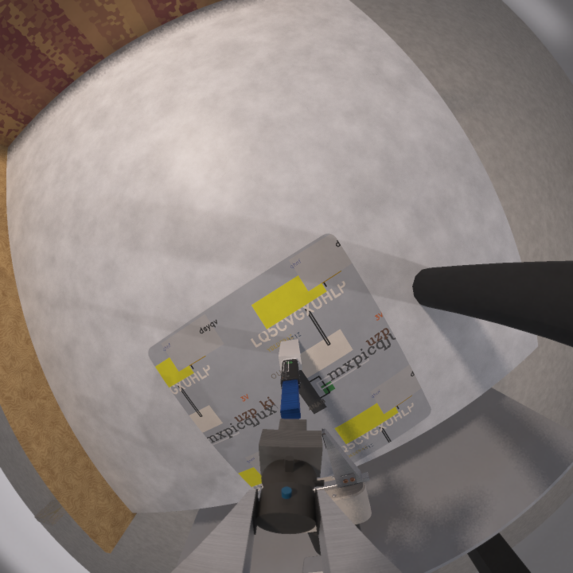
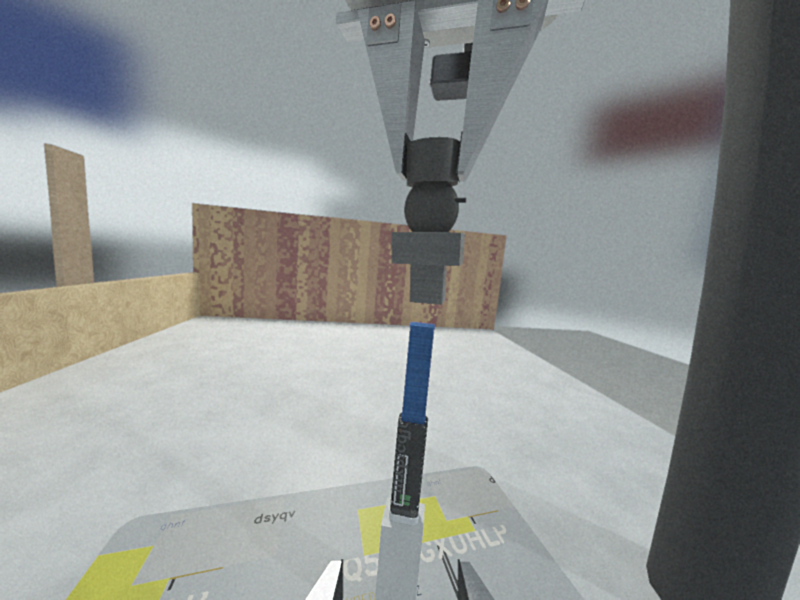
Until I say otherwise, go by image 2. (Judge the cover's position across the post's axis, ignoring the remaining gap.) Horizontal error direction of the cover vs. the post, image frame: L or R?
R
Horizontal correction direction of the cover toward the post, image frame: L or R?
L
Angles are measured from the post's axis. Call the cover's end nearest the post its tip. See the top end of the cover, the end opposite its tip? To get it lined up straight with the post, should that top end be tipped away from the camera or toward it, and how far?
Away from the camera, 4 degrees.
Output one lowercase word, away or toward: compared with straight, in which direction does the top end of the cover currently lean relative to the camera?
toward
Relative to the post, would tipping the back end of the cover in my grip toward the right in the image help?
Yes
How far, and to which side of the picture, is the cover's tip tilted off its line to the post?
4° to the right
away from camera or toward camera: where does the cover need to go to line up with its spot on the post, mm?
away from camera, 2.0 mm
